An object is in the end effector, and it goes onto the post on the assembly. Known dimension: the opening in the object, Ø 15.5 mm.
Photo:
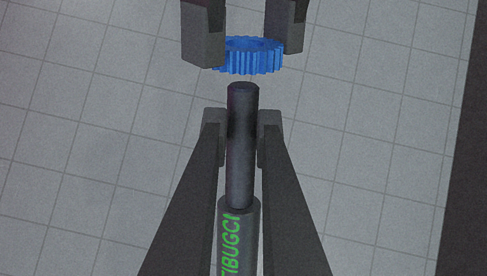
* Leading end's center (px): (244, 64)
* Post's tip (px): (243, 85)
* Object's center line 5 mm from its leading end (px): (244, 51)
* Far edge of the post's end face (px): (243, 80)
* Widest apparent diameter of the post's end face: 27 px
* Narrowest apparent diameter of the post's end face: 8 px
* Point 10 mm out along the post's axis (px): (244, 61)
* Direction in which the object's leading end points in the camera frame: [-0.03, 0.91, 0.42]
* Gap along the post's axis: 10.0 mm
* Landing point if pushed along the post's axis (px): (243, 88)
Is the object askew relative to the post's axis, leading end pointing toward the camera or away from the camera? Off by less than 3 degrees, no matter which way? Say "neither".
neither
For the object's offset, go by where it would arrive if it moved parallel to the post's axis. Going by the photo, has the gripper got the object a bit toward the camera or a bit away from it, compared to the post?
A bit toward the camera, 4.9 mm.
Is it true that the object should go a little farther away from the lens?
Yes
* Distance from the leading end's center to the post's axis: 4.9 mm
